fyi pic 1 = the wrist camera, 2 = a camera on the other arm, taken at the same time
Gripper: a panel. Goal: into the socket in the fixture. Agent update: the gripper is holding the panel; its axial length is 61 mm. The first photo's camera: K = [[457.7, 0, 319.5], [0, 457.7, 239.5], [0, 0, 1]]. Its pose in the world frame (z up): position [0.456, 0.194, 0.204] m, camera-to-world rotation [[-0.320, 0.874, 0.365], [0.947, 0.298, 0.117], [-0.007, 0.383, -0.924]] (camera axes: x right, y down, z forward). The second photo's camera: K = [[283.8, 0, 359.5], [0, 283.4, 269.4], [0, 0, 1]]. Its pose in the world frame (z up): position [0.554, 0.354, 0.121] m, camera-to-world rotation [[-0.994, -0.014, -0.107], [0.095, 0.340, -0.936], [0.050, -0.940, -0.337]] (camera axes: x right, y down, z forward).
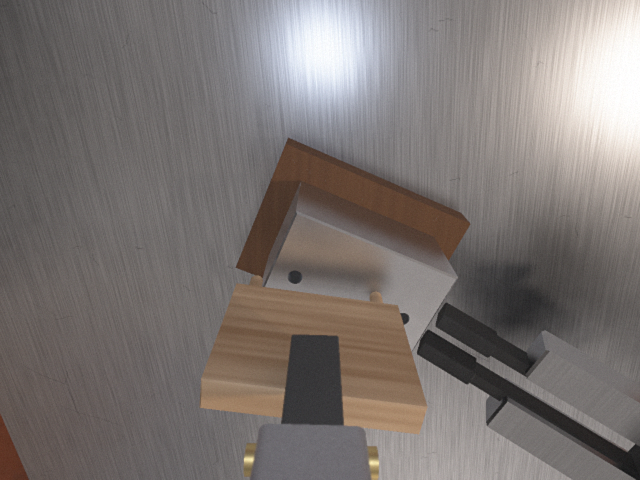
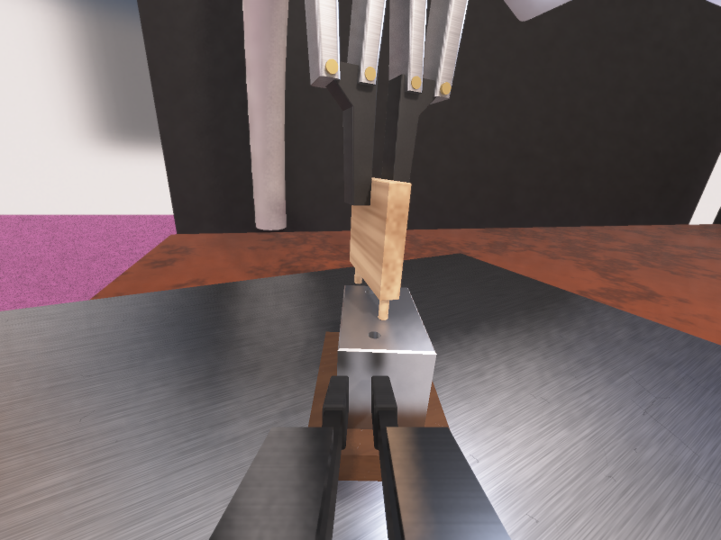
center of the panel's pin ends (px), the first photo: (316,288)
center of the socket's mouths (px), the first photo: (349,298)
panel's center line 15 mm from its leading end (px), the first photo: (315,309)
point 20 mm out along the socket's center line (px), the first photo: (352,328)
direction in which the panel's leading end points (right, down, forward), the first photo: [0.01, -0.38, 0.92]
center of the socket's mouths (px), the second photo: (371,310)
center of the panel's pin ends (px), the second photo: (368,298)
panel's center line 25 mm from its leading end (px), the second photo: (371,253)
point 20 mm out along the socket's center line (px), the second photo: (374,272)
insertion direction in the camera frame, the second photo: [-0.05, 0.94, 0.34]
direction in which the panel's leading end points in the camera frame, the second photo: [-0.05, 0.94, 0.34]
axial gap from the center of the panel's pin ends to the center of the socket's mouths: 0 mm
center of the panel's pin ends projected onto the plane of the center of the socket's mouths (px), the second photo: (368,298)
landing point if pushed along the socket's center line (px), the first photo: (316,287)

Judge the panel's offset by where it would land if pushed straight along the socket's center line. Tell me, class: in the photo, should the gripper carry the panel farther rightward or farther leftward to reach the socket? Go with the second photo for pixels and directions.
It should carry it farther rightward.

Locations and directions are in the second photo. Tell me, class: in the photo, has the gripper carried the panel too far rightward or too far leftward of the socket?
It has carried it too far leftward.

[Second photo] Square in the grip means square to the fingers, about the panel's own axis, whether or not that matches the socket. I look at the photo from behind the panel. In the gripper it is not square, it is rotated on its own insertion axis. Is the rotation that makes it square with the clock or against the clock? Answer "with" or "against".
against

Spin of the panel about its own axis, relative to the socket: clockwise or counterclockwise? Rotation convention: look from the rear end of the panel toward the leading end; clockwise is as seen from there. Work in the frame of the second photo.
counterclockwise

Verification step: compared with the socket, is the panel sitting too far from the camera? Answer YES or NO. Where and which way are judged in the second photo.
YES

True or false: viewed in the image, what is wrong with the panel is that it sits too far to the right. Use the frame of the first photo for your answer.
False

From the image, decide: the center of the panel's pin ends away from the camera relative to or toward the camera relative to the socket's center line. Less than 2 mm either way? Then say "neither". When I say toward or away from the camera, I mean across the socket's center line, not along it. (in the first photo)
toward

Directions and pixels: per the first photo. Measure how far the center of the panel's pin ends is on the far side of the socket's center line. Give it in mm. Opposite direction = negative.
-5
